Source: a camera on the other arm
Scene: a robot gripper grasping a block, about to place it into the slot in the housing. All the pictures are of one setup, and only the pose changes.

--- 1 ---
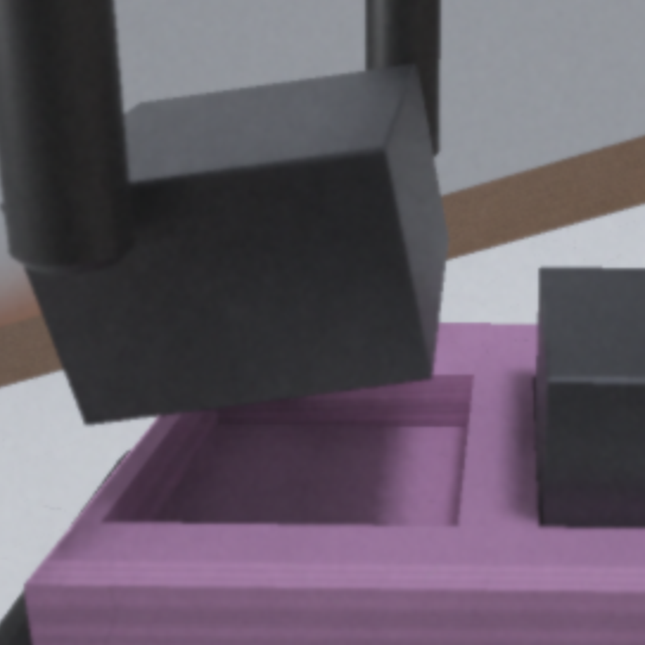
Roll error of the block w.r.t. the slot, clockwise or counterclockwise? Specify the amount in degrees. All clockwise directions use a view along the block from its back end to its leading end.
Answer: Counterclockwise, 1°
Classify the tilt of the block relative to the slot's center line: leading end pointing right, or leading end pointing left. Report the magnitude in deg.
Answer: Right, 10°
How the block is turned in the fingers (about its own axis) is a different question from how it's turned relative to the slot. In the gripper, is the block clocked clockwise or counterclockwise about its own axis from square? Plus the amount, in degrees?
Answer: Counterclockwise, 26°
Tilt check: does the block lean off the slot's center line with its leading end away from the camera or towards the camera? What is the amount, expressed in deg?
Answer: Away, 4°
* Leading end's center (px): (294, 321)
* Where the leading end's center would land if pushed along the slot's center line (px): (300, 431)

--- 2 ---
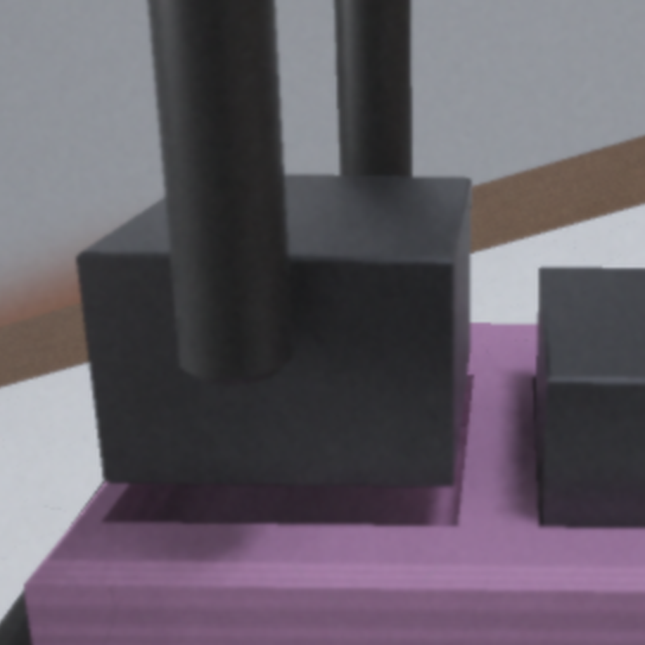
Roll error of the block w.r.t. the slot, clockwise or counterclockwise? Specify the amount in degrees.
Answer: 0°
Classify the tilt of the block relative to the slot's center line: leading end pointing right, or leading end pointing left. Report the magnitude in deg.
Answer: 0°
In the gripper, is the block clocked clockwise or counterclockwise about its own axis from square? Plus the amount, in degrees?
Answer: Counterclockwise, 8°
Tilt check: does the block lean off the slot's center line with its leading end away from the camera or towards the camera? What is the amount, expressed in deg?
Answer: 0°
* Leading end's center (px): (315, 407)
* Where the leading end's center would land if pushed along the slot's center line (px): (317, 437)

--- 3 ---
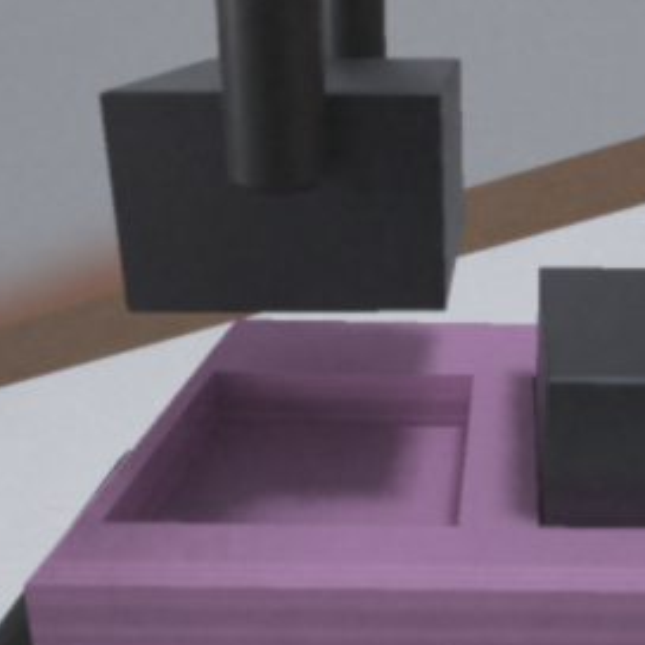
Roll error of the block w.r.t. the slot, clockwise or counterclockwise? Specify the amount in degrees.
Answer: 0°
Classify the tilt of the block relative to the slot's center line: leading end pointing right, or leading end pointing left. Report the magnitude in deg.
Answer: Right, 1°
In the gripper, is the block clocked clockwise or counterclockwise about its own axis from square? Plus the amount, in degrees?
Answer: 0°
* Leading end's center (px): (319, 264)
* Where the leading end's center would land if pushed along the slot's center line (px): (325, 388)

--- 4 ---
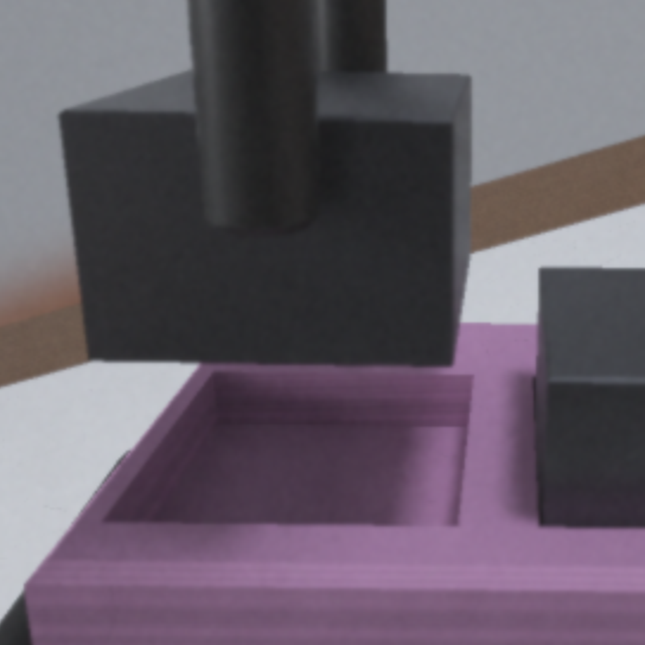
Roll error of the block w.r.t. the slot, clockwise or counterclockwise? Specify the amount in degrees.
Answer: 0°
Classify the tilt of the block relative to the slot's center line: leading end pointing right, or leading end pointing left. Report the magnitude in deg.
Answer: 0°
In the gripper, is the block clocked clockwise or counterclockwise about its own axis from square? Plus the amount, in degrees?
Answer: 0°
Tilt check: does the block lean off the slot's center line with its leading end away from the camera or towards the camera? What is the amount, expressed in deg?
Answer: 0°
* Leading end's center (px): (310, 302)
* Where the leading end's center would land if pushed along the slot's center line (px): (317, 437)

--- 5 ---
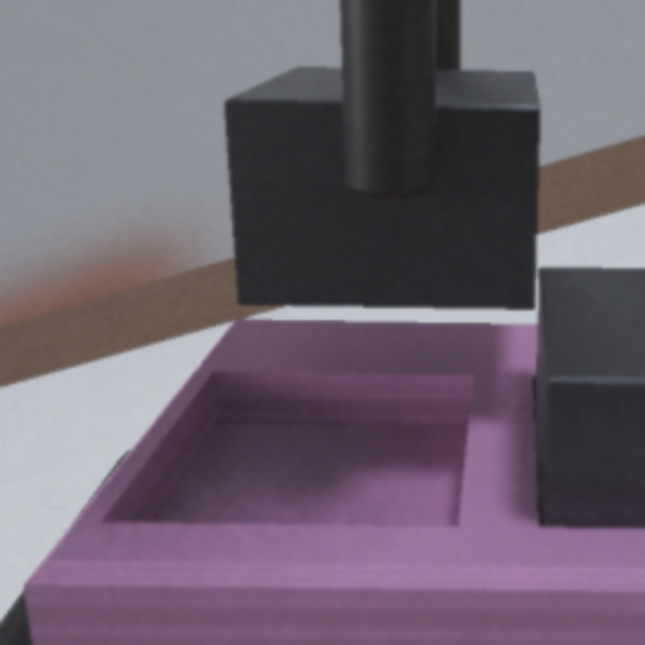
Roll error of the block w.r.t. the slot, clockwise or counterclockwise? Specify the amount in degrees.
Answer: 0°
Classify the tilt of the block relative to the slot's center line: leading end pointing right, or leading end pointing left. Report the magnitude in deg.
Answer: 0°
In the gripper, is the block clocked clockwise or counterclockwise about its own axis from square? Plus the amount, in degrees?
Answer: 0°
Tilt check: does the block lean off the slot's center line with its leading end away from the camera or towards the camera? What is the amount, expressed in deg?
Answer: 0°
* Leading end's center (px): (404, 263)
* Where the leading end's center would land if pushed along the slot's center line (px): (406, 368)

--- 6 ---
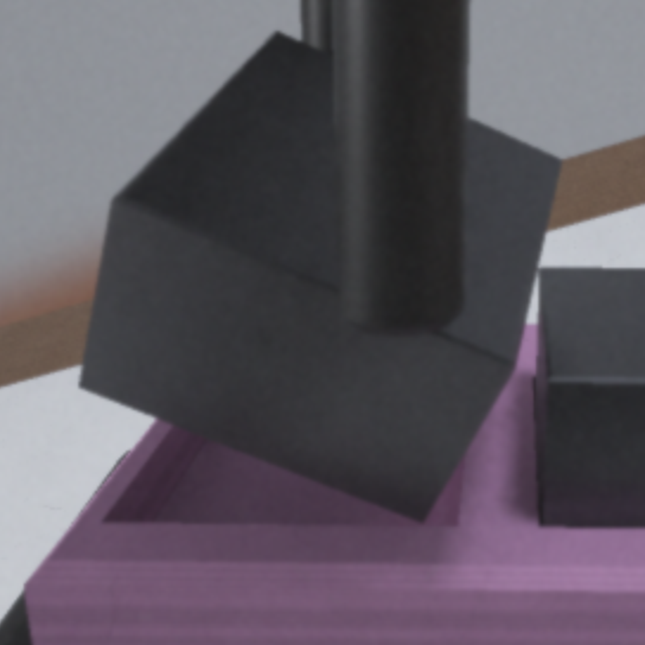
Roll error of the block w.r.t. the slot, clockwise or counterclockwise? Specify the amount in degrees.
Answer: Clockwise, 5°
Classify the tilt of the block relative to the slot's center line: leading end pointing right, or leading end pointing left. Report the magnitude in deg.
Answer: Left, 16°
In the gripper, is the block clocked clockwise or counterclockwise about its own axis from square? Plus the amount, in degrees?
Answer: Clockwise, 16°
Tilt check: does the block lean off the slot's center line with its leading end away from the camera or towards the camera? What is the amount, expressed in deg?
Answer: Away, 26°
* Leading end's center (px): (314, 340)
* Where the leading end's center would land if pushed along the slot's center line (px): (319, 453)

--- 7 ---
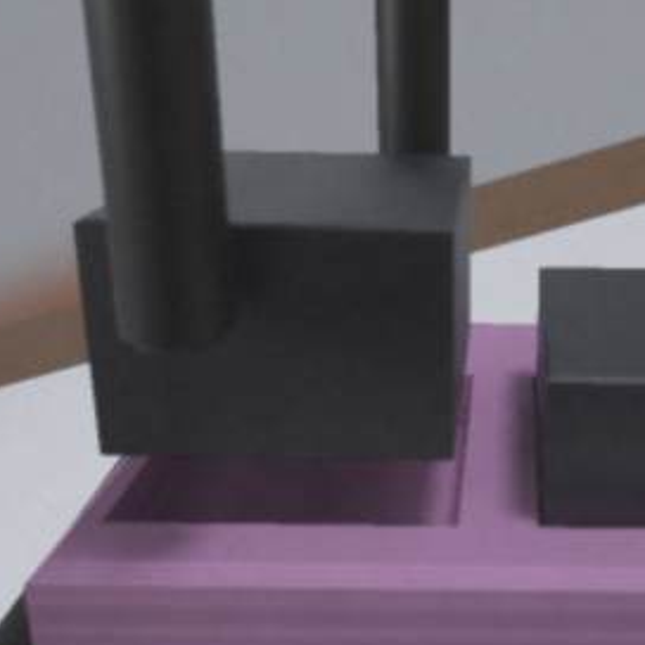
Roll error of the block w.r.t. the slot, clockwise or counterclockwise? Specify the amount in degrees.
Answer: 0°
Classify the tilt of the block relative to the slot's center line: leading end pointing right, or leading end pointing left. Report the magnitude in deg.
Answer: 0°
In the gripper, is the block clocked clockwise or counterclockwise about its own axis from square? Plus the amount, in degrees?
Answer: Counterclockwise, 19°
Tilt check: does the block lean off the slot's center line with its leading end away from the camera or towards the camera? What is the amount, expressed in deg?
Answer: 0°
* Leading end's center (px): (314, 384)
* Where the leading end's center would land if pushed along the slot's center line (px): (317, 437)

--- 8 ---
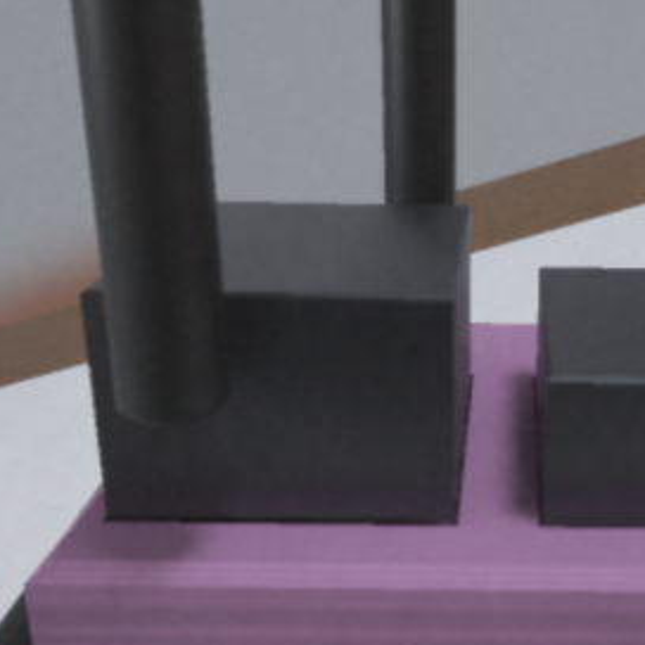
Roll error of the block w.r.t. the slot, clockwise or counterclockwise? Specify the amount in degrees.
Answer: 0°
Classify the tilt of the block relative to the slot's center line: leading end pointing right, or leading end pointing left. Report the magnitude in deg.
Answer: 0°
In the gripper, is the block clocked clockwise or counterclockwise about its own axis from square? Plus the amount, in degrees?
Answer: Counterclockwise, 21°
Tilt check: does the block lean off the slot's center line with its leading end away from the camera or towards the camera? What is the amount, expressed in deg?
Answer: 0°
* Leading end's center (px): (316, 436)
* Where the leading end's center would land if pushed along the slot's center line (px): (316, 437)
